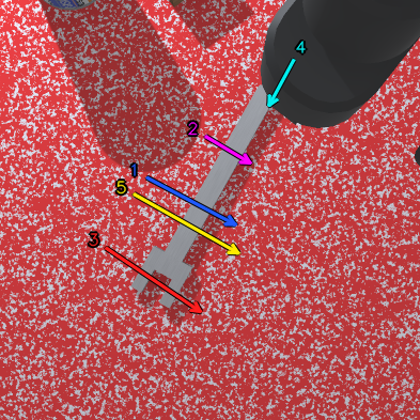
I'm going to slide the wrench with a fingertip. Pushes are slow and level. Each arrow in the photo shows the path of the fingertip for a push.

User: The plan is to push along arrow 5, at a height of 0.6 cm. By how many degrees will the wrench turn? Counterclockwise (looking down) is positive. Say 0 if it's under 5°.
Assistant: 29
